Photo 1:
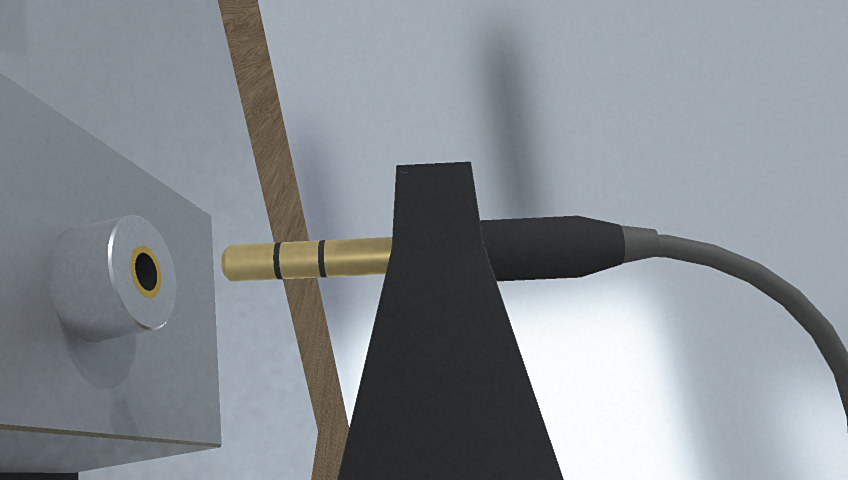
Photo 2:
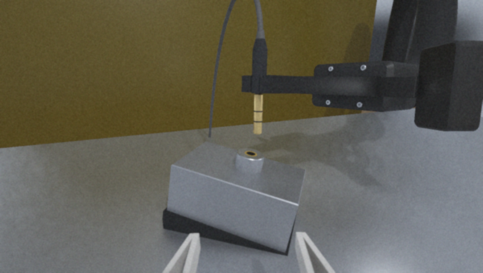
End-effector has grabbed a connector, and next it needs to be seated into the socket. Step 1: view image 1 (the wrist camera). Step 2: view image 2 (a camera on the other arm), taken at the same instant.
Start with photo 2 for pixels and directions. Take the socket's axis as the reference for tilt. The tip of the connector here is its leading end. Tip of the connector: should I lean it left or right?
Left.
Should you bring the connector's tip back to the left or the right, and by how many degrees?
The left, 9.5°
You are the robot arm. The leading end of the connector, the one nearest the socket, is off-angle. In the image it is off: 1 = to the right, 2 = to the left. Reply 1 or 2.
1
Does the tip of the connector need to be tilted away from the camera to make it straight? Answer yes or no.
yes
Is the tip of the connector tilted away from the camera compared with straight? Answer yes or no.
no
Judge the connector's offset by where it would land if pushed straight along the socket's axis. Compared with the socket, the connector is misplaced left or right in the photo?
Right
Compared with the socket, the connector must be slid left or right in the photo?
Left
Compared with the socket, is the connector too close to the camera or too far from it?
Too far
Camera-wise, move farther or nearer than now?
Nearer
